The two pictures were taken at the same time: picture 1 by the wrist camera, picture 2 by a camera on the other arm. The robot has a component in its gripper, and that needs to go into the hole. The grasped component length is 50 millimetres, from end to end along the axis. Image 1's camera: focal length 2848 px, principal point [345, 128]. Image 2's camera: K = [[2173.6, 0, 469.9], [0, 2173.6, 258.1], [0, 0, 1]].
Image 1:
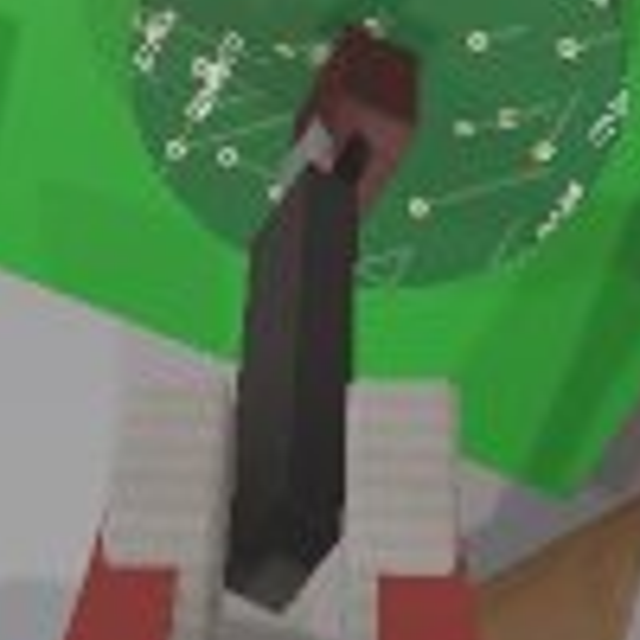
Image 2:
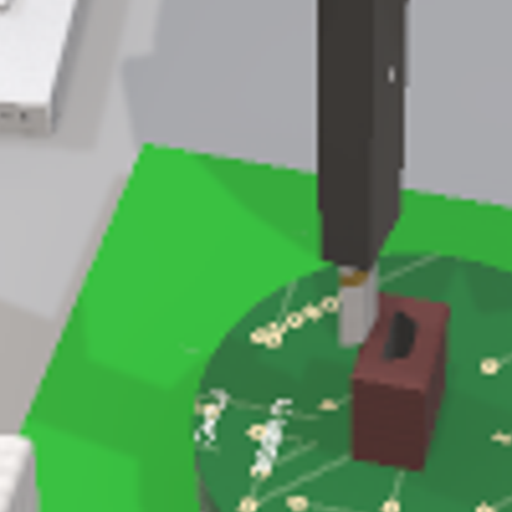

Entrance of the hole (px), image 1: [351, 164]
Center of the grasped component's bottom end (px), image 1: [308, 148]
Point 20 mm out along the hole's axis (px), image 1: [341, 324]
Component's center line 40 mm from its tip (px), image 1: [289, 460]
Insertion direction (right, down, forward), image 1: [0.04, -0.51, 0.86]
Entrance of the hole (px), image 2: [401, 337]
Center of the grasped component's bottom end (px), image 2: [359, 327]
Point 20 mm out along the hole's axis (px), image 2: [407, 159]
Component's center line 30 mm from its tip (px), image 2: [363, 26]
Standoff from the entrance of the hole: 0 mm
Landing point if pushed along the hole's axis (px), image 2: [359, 330]
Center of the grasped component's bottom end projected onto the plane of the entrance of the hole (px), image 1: [308, 146]
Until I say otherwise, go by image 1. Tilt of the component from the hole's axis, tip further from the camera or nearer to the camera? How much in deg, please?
Further, 4°
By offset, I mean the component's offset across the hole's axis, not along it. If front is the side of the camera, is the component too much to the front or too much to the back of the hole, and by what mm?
Too much to the front, 1 mm.
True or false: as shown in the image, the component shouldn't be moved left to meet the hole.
True
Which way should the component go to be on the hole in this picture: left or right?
right
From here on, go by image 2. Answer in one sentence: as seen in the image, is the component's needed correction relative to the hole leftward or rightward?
Its needed correction is rightward.
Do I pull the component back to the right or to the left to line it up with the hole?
right
